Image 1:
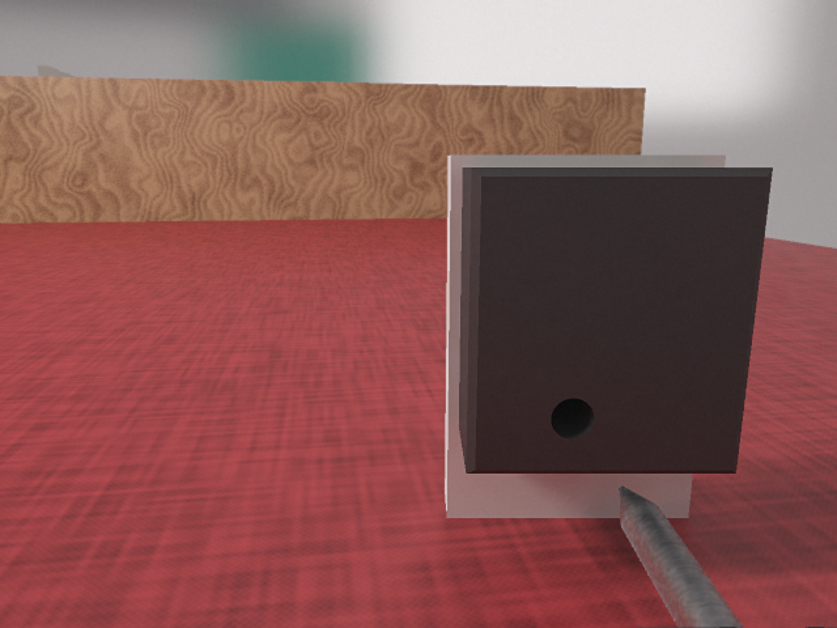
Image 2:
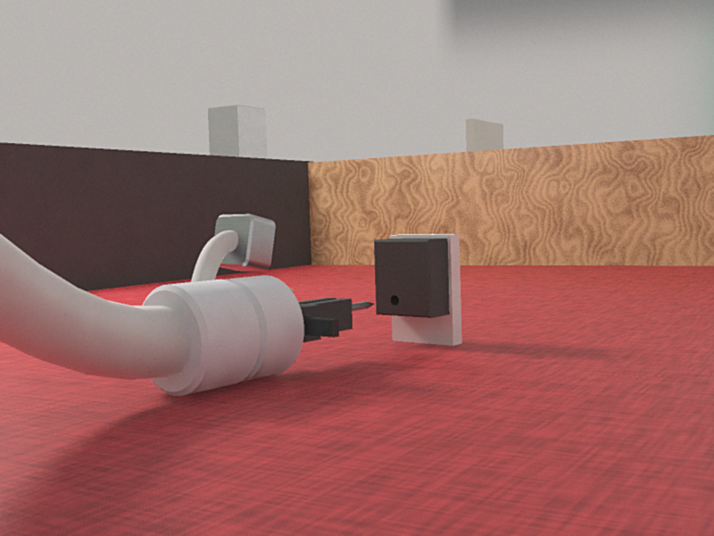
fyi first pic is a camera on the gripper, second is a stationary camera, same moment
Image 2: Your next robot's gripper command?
Shift the grasped pin 1 mm further from the camera. Then guide it straight in.
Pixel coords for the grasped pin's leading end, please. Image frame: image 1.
(621, 488)
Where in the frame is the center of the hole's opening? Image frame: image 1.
(572, 418)
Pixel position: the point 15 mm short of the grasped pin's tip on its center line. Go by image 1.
(659, 547)
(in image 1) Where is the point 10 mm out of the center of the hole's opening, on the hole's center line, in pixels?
(586, 440)
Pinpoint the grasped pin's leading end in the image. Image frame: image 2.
(374, 303)
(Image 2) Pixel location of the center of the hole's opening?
(394, 300)
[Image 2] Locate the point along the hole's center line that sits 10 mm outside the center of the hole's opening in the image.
(386, 301)
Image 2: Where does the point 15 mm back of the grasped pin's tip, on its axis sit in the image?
(361, 305)
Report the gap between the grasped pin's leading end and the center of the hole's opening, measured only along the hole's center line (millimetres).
27
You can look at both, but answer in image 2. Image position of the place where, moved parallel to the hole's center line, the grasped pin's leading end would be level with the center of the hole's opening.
(395, 300)
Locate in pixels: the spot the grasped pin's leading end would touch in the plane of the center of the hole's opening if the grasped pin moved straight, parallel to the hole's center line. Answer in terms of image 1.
(577, 419)
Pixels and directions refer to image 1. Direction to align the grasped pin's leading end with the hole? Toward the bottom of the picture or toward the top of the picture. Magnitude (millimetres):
0 mm
